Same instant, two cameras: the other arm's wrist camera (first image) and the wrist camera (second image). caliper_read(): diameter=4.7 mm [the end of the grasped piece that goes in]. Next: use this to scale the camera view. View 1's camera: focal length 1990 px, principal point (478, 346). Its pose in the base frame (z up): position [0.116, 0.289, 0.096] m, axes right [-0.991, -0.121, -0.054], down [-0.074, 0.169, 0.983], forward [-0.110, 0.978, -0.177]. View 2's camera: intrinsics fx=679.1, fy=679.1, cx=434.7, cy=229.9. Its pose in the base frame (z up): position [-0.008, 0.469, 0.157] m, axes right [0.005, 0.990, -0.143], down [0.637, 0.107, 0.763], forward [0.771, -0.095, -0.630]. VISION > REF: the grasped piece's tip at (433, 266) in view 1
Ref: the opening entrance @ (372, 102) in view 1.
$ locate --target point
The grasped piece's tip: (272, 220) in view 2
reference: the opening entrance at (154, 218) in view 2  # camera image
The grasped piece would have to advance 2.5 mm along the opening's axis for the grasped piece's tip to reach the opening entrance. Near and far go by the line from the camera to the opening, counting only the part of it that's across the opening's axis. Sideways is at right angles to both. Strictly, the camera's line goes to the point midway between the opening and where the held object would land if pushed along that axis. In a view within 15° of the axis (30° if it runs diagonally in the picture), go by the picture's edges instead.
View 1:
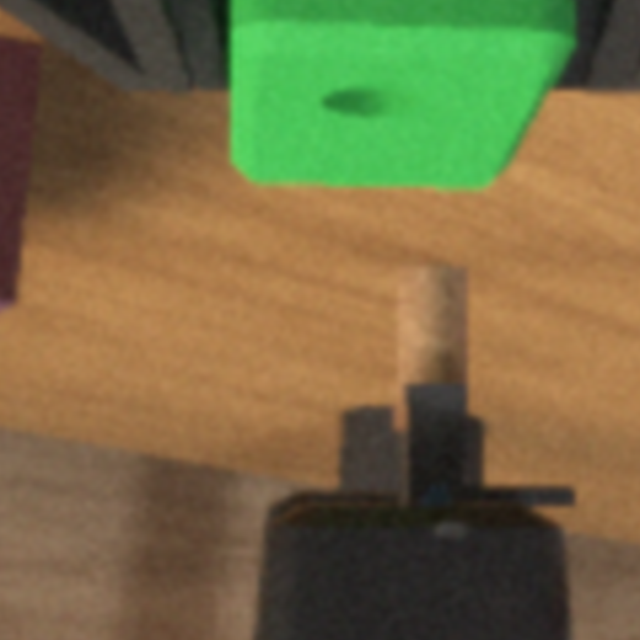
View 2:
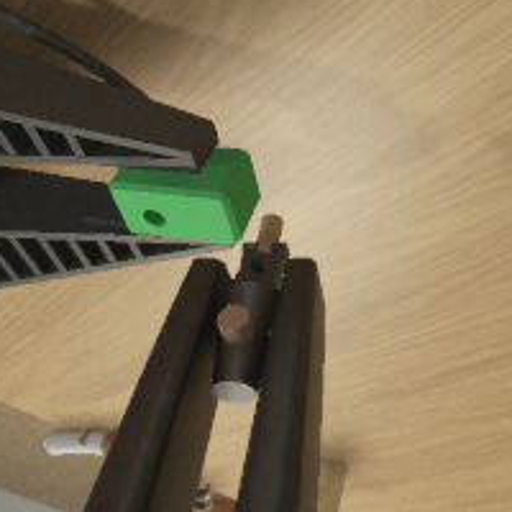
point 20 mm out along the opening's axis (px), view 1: (371, 478)
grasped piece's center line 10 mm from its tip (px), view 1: (431, 413)
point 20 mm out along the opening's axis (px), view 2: (115, 285)
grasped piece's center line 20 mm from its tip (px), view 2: (256, 293)
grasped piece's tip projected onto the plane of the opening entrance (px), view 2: (276, 212)
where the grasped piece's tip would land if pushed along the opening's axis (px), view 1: (433, 231)
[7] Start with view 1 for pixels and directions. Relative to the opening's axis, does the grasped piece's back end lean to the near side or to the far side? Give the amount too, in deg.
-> 8° to the far side
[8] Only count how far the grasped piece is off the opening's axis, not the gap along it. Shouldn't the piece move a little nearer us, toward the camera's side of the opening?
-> Yes
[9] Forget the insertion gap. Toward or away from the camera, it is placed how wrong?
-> Too far away from the camera
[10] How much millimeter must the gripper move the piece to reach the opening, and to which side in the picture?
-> 3.6 mm to the left
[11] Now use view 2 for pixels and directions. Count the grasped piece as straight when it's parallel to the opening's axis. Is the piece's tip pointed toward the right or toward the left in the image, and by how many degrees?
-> Toward the left, 7°
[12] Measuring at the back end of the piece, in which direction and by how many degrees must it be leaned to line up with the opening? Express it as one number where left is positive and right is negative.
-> +7°
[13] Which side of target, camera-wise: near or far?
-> Near.
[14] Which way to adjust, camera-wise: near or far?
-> Far.
